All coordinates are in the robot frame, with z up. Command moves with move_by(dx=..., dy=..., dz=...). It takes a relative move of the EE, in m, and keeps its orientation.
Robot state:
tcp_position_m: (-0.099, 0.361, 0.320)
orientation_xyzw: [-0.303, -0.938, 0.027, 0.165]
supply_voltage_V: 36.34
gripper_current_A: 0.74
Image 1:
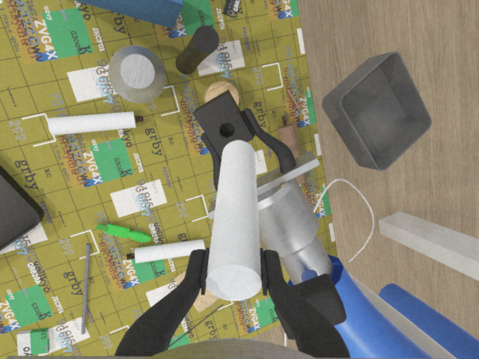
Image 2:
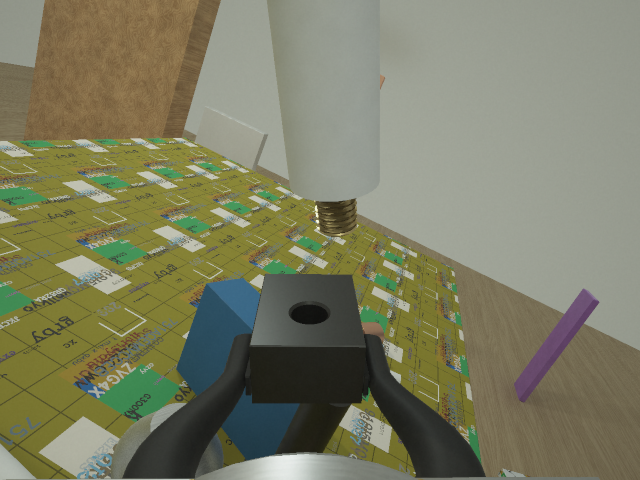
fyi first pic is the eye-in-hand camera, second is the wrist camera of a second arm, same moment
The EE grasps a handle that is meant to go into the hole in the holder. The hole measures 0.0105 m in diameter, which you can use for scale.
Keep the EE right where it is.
move_by(dx=0.000, dy=0.000, dz=0.000)
